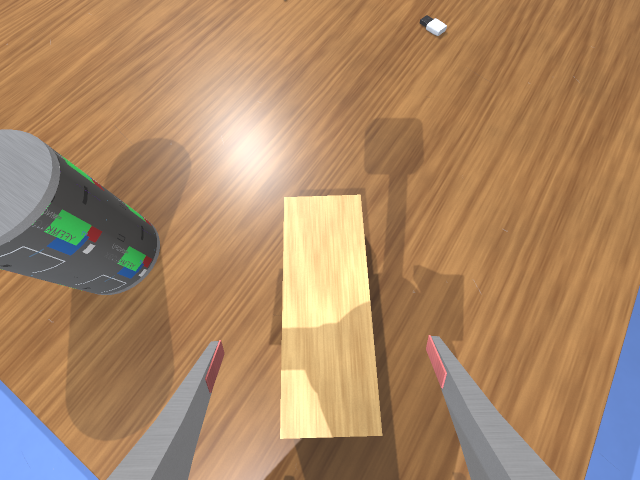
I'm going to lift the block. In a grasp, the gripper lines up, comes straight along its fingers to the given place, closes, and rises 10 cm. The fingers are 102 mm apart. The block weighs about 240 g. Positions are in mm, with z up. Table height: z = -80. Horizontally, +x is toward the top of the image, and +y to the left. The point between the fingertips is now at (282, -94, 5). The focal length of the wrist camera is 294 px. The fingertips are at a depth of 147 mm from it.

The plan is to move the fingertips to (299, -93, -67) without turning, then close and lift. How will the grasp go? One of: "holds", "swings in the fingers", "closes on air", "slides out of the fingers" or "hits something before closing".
holds
